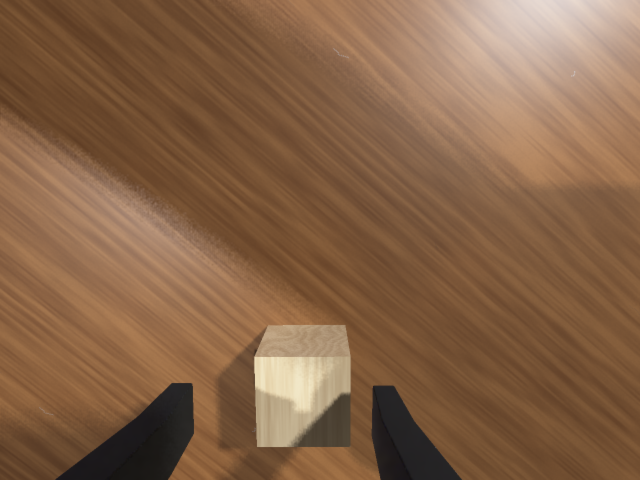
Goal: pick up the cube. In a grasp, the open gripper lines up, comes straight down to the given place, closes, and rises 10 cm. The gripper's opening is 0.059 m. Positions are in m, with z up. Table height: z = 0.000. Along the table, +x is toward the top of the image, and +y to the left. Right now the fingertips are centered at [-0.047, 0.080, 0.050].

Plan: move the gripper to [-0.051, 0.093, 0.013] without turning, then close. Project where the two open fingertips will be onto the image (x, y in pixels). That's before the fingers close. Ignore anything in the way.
[192, 368] and [330, 370]

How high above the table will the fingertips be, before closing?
0.013 m

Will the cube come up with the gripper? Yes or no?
No

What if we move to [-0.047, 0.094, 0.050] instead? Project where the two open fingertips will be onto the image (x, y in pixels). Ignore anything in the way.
[150, 408] and [328, 411]

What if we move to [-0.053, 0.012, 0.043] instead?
[396, 413] and [566, 415]
